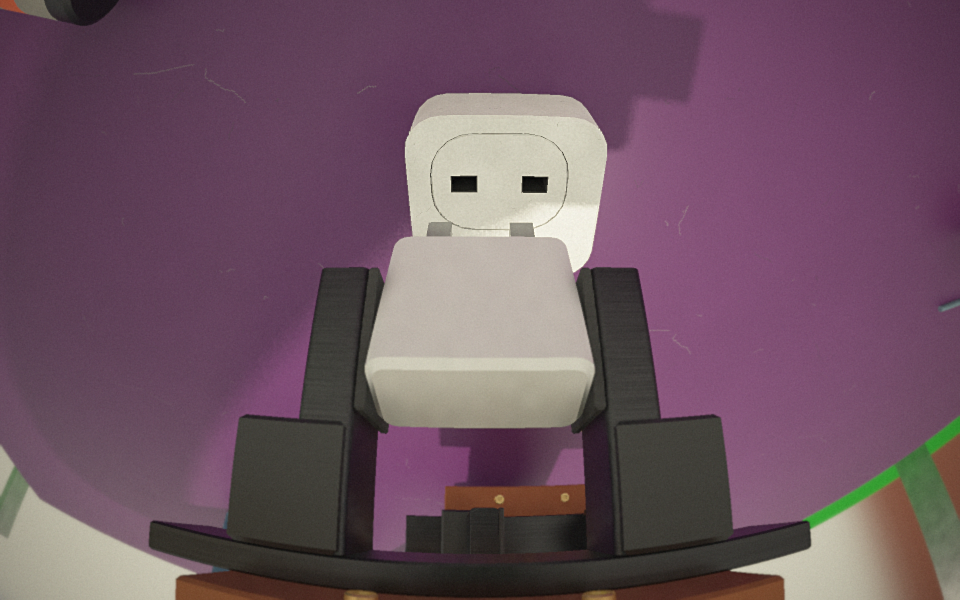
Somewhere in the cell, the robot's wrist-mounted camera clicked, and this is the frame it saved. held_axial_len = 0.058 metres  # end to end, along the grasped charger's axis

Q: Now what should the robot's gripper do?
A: Move the grasped charger 0.0060 m right and 0.0020 m toward the camera. Then push it straight in.
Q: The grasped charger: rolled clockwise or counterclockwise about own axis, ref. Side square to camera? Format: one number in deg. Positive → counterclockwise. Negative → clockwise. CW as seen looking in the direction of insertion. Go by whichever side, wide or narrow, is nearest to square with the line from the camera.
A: 0
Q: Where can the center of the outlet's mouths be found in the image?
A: [499, 184]
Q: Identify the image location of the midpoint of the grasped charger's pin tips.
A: [480, 227]
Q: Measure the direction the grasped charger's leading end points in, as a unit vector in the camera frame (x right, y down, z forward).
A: [0.00, -0.67, 0.75]
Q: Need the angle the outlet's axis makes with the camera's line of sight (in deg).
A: 27
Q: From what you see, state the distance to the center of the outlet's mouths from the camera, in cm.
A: 14.4 cm
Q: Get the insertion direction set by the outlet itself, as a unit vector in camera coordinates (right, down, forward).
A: [0.00, -0.67, 0.75]
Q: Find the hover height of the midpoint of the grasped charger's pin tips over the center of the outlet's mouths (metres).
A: 0.0214
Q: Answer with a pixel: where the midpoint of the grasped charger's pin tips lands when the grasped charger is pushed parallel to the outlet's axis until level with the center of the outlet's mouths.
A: [480, 190]
